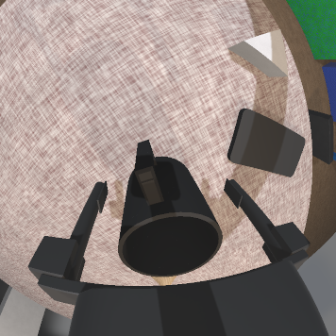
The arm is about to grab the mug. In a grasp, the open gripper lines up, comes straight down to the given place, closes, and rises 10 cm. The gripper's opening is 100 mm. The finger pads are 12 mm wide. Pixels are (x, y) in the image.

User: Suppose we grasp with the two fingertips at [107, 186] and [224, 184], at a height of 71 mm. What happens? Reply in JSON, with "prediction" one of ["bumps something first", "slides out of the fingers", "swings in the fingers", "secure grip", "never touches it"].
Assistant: {"prediction": "secure grip"}
